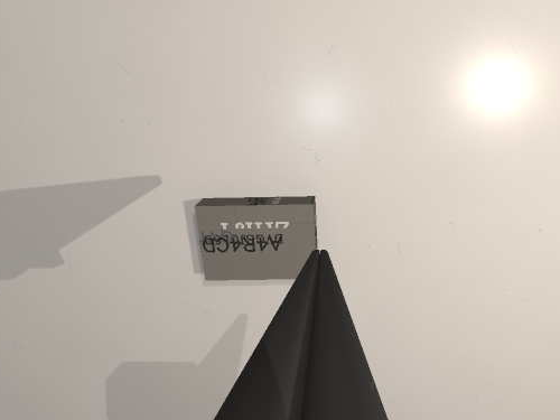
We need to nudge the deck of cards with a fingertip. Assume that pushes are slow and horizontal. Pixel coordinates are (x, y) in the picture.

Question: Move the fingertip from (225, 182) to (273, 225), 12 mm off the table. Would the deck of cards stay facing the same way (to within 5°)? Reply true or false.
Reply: false
